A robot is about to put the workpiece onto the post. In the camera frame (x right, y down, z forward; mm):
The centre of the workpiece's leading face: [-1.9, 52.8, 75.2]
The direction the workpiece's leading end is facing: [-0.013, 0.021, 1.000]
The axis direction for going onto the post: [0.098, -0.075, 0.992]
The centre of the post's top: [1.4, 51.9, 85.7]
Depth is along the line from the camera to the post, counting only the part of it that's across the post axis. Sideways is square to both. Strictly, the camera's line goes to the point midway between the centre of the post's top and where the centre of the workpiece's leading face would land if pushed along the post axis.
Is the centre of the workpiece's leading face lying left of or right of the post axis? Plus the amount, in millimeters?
2.3 mm left
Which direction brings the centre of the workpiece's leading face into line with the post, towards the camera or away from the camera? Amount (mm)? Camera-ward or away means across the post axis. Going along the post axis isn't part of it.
0.3 mm towards
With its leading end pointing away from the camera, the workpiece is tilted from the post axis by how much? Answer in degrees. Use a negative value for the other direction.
6.3
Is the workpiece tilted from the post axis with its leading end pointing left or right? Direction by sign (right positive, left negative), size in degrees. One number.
-5.5
